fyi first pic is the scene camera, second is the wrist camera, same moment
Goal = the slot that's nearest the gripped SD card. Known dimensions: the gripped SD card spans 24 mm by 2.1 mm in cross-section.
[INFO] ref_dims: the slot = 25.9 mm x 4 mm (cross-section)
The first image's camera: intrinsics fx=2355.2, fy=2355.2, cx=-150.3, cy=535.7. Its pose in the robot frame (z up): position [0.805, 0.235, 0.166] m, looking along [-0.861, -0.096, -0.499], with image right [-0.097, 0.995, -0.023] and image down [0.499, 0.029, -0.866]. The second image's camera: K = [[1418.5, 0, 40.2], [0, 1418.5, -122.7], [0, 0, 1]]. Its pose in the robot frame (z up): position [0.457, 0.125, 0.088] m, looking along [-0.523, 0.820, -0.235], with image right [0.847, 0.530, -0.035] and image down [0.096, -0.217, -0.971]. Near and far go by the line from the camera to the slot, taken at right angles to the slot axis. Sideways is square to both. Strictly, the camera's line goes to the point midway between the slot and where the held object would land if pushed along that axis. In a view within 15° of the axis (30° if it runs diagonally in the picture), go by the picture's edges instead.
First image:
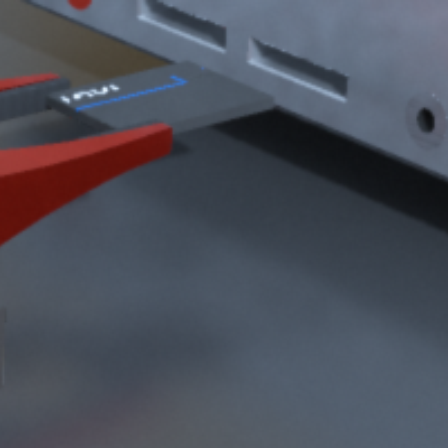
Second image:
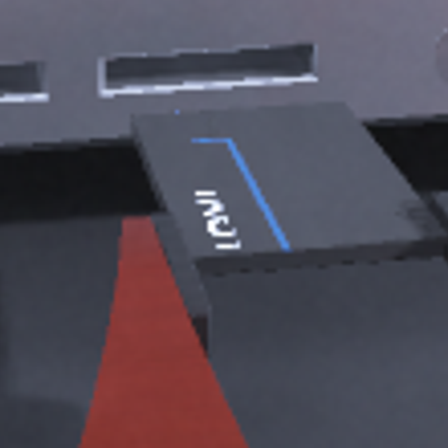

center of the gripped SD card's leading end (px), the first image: (230, 83)
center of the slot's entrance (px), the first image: (296, 68)
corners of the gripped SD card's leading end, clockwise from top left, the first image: (188, 60), (275, 96), (274, 108), (187, 71)
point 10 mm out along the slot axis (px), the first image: (253, 79)
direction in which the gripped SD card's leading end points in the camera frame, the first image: [0.85, -0.28, 0.45]
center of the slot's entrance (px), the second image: (209, 68)
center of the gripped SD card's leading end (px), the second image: (237, 116)
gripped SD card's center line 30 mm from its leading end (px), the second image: (312, 246)
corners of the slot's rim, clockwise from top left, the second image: (103, 60), (313, 46), (313, 77), (104, 91)
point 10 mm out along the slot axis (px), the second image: (227, 100)
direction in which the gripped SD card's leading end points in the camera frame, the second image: [-0.09, -0.23, 0.97]
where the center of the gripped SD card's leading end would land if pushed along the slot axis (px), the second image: (209, 66)
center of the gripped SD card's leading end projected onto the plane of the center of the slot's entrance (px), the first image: (296, 67)
